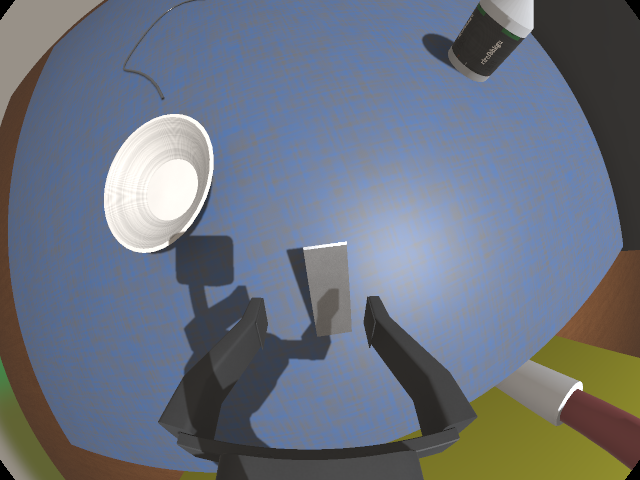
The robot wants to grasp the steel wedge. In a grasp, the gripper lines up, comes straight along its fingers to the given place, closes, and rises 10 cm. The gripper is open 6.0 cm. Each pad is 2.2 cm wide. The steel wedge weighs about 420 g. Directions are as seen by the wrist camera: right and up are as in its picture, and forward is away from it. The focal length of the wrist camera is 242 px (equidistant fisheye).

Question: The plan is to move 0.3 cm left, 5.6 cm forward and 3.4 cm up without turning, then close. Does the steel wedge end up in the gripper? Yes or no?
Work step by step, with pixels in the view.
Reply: Open fingertips: (276, 251) and (349, 250)
Their height above the table: 1.4 cm
Way in: clear.
The fingers overlap it by 2.4 cm from their tips.
Width at the pads: 3.4 cm
Once gripped, the pads press on it head-on.
Weight: about 420 g
Center of mass: (327, 280)
The pads can hold that.
Answer: Yes
